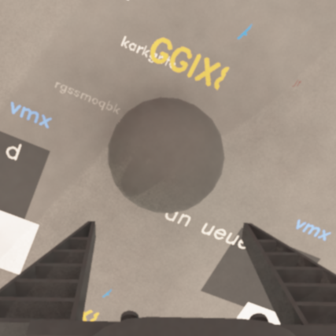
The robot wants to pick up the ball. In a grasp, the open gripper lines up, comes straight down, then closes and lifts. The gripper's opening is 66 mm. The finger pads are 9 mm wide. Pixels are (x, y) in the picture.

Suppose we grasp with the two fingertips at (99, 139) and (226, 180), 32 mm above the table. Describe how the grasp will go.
It's held firmly, and lifts cleanly.
